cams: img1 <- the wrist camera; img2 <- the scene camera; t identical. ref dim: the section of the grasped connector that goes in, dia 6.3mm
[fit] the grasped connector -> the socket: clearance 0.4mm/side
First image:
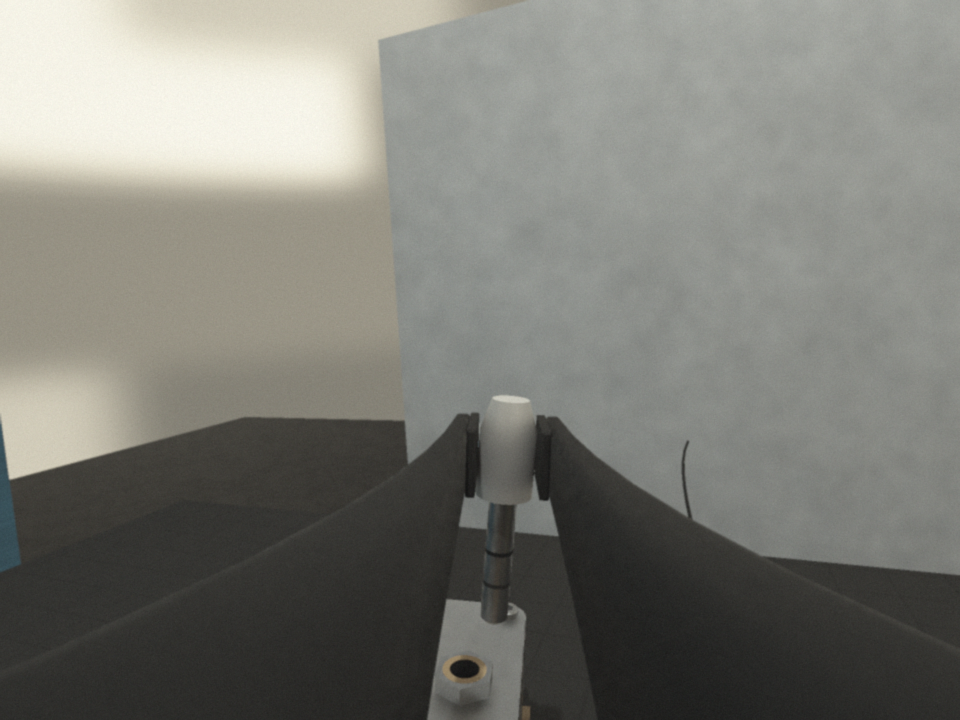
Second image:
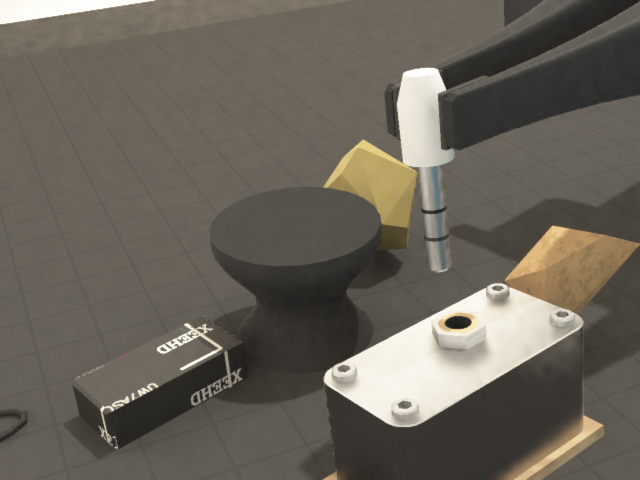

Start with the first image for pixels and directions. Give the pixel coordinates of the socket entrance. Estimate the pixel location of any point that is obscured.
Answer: (464, 668)
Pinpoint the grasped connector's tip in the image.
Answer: (493, 619)
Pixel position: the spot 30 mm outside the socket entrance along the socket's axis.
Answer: (467, 546)
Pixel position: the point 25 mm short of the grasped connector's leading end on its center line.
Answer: (501, 515)
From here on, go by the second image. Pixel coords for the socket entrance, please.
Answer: (458, 322)
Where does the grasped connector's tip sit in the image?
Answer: (439, 268)
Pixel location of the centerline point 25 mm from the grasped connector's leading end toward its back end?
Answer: (430, 177)
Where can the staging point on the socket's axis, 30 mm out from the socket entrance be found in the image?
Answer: (451, 217)
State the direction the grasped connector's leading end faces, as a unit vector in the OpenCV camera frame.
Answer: [0.13, 0.92, 0.37]
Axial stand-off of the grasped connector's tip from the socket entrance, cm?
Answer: 1.34 cm
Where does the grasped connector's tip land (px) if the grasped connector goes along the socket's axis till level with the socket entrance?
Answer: (442, 313)
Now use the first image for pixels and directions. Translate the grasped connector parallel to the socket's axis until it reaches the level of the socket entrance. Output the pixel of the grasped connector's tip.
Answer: (491, 673)
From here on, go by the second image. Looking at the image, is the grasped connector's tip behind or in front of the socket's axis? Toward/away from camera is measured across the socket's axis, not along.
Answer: behind
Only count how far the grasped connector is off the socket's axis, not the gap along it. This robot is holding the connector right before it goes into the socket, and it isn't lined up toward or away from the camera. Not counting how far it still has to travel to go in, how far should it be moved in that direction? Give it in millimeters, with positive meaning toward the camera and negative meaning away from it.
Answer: +5.3 mm
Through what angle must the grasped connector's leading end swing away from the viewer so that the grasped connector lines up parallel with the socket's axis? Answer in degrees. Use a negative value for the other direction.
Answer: 2
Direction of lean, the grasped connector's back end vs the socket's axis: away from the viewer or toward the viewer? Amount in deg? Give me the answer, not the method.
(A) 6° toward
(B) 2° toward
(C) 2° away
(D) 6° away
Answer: C
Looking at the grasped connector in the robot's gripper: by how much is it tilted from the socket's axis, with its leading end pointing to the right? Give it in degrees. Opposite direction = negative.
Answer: 1
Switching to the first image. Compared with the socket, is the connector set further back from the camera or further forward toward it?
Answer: Further forward
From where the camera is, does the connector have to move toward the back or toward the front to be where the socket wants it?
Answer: back
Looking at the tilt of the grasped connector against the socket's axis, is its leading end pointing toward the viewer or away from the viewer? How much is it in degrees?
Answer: 1° away
